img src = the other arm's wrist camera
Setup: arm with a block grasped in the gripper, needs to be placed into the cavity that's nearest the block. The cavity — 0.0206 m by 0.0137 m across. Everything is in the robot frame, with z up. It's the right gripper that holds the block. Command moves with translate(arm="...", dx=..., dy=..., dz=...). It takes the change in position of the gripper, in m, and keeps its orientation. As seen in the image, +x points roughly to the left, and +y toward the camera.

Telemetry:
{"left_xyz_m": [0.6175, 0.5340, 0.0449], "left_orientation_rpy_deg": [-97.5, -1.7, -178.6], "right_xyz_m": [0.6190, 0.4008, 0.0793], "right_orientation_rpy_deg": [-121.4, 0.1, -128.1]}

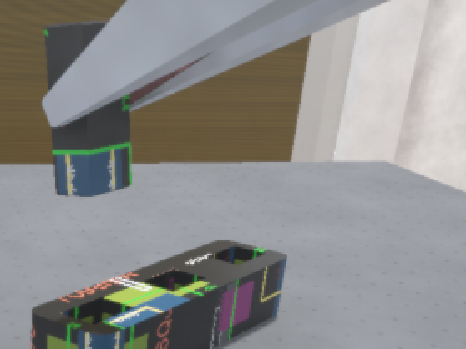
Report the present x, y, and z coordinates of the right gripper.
[0.6190, 0.4008, 0.0793]
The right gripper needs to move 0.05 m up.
translate(arm="right", dx=0.0000, dy=0.0000, dz=0.0500)
